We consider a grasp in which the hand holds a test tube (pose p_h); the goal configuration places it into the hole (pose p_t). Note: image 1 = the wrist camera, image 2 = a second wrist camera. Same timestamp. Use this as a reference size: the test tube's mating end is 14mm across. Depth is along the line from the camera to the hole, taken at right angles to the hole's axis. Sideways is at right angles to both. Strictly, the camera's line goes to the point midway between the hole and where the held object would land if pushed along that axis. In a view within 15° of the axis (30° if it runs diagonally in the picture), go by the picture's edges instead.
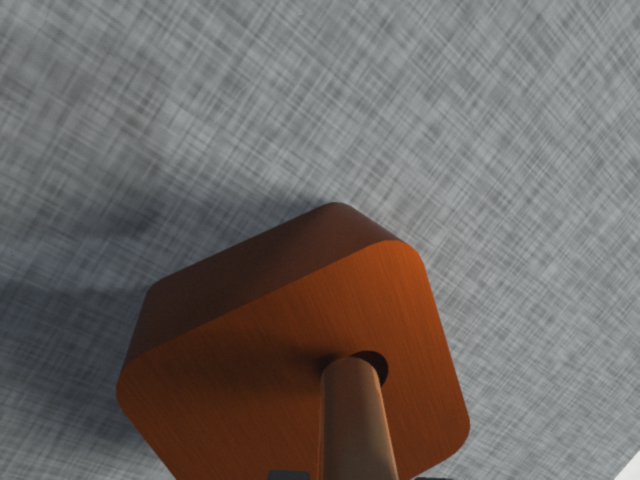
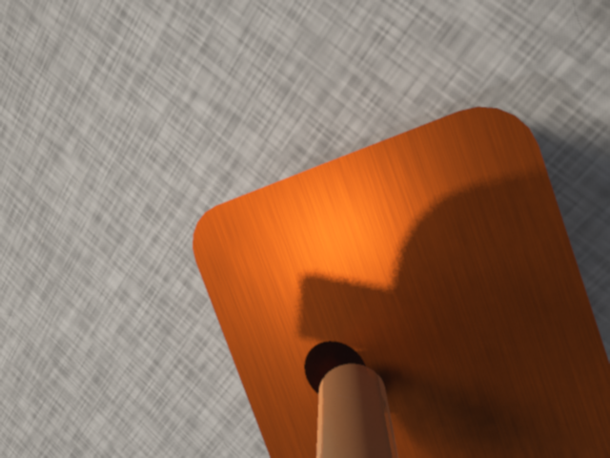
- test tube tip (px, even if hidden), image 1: (349, 380)
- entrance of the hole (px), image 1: (362, 375)
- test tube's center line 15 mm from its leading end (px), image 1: (352, 423)
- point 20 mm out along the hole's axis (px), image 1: (396, 434)
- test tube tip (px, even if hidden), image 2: (351, 390)
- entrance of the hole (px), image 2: (335, 372)
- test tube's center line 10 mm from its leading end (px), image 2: (354, 421)
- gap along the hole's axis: 3 mm
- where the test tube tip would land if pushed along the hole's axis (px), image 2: (355, 383)
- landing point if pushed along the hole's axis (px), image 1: (345, 372)
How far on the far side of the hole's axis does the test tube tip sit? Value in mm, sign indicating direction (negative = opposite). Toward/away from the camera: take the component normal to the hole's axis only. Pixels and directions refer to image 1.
-4
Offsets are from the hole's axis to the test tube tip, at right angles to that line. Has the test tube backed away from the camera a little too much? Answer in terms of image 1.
No
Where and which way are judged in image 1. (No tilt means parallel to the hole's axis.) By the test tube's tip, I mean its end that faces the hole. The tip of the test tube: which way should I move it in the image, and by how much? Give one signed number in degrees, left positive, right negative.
13°
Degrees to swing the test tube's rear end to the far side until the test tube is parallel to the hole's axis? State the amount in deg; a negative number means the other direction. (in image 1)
11
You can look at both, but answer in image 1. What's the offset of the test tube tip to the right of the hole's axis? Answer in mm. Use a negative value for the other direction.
-3
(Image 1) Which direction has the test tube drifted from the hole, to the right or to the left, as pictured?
It has drifted to the left.
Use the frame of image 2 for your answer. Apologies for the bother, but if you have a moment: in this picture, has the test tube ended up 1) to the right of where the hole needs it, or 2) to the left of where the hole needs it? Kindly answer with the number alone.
1
